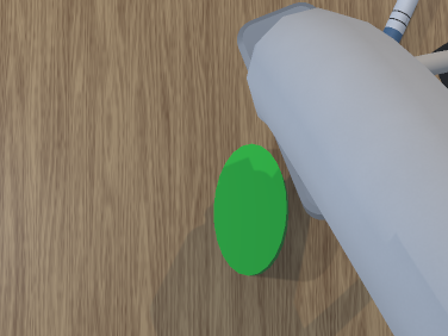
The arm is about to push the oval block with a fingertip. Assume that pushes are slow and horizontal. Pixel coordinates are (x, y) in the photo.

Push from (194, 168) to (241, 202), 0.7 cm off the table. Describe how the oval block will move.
It slides along with almost no turn.
